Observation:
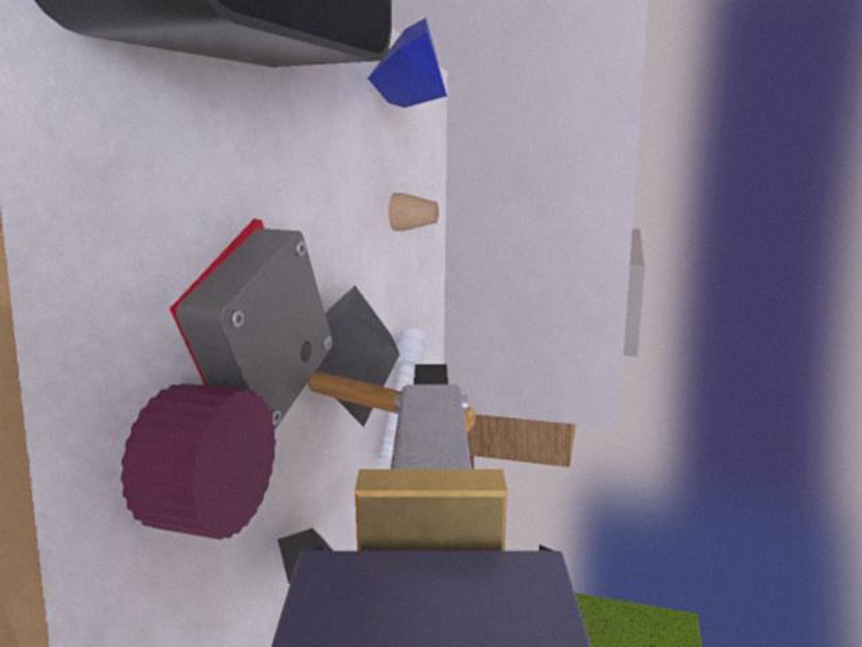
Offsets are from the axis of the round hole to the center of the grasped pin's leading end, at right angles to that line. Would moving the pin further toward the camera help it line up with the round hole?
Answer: Yes
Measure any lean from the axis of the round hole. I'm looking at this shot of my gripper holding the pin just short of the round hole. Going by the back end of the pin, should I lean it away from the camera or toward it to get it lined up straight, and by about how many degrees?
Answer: Away from the camera, 11°
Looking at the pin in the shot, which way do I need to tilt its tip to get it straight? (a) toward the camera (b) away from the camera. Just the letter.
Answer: a
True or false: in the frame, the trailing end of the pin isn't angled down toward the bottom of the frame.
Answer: False
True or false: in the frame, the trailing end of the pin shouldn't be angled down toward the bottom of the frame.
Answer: True
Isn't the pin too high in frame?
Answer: No
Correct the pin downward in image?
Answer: No
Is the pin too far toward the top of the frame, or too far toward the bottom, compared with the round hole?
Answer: Too far toward the bottom
